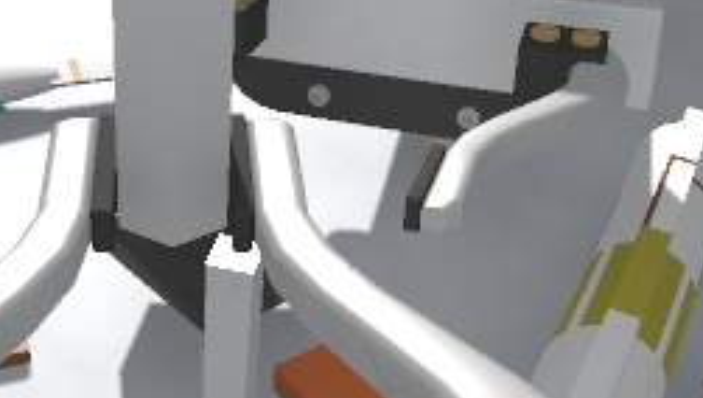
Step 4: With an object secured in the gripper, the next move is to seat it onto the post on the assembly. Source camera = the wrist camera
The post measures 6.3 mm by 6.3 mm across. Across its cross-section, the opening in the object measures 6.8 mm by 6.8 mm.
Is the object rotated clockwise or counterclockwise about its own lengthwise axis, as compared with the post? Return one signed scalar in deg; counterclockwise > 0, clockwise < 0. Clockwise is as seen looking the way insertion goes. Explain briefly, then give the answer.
Across its bottom, its midline runs from [120, 209] to [225, 209]
Matched to the post, that would run from [123, 199] to [223, 220]
So it's rolled about 19° counterclockwise
So: 19
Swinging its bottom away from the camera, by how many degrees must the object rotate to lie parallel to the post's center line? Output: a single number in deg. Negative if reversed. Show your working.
Bottom at [172, 209]
20 mm back along its center line: [173, 62]
If it were straight, that would be at [172, 62]
The difference has a component of 0.1 px closer to the camera
At about 4.81 px/mm, that's 0.1 / 4.81 = 0.0 mm
Its rear end leans asin(0.0 / 20) = 0° that way
So: 0
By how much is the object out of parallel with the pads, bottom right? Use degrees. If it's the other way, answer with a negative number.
0
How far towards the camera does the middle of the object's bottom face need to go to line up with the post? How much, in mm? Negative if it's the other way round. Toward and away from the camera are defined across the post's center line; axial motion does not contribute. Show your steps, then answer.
Bottom at [172, 209], post at [236, 253]
Gap along the axis ≈ 13.3 mm
Pushed straight on, it lands at [172, 293]
Its miss has a component of 41.2 px closer to the camera
Scale that way ≈ 5.24 px/mm
Offset = 41.2 / 5.24 = 7.9 mm
So: -7.9
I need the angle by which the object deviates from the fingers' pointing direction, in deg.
90°
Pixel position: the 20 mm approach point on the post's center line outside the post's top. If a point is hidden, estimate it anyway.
[241, 126]
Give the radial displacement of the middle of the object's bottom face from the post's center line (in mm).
11.1 mm
